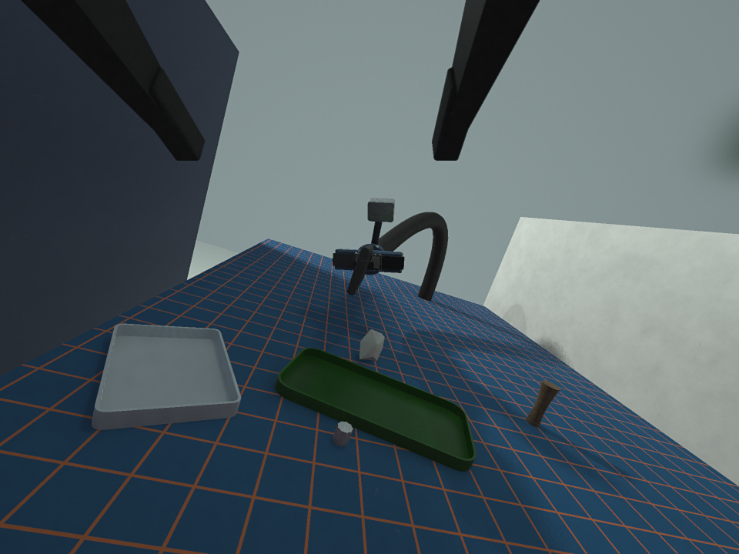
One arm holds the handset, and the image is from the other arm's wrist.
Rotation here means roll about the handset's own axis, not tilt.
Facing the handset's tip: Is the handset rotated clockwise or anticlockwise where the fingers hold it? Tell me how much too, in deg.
clockwise, 16°

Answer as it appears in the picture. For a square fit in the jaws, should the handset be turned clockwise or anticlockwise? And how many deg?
anticlockwise, 16°

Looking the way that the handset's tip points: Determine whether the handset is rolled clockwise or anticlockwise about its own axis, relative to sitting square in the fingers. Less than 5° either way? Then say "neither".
anticlockwise
